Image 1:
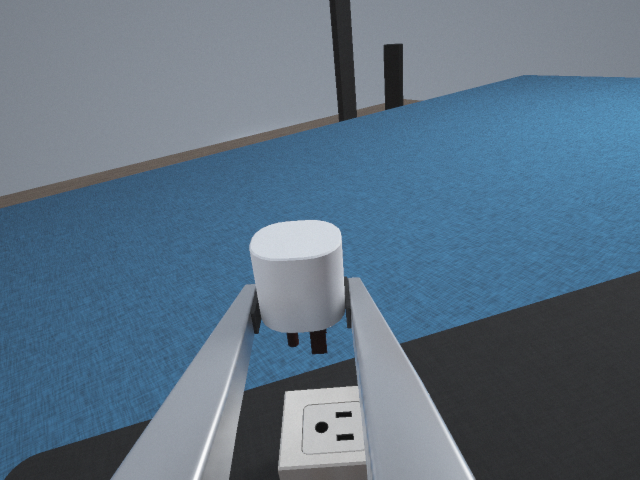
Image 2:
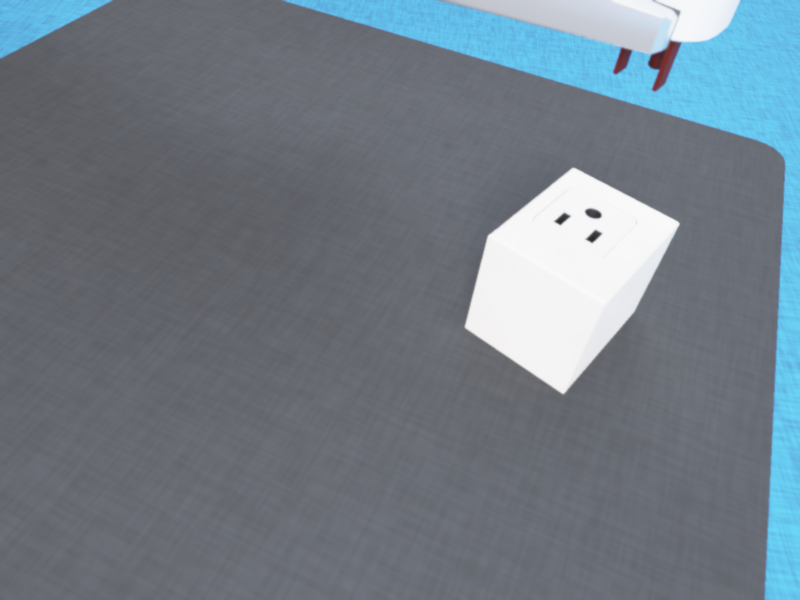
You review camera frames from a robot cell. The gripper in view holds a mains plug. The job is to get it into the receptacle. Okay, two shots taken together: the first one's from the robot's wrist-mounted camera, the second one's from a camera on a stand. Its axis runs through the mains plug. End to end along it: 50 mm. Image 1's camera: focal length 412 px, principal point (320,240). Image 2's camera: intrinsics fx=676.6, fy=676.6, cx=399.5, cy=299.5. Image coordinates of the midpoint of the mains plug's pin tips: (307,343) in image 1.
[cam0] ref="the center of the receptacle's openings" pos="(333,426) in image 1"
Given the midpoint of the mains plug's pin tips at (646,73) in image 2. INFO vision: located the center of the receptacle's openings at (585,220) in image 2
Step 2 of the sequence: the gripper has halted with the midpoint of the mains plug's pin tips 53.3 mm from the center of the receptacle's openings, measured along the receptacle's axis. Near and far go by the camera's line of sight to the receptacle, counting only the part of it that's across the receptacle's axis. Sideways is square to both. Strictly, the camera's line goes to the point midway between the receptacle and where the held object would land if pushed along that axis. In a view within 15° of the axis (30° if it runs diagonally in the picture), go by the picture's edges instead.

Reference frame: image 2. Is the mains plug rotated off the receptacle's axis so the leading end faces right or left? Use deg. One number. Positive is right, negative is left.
1
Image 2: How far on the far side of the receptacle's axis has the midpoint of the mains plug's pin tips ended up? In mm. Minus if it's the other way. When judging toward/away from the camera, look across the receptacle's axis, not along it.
6
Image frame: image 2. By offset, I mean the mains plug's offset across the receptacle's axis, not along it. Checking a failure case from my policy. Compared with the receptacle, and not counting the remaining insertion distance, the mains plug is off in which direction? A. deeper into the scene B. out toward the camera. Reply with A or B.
A
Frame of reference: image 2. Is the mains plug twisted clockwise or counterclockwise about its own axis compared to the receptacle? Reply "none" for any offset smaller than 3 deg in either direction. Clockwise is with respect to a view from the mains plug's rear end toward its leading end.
none
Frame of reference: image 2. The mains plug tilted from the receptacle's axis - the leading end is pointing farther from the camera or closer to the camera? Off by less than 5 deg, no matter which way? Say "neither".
neither
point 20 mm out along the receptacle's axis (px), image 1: (329,396)
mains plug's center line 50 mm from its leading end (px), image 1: (295,238)
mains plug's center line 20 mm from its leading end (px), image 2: (670,7)
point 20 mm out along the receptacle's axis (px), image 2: (603,174)
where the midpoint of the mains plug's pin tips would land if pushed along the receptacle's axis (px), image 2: (592,211)
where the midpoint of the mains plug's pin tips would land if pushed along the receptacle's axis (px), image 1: (320,428)
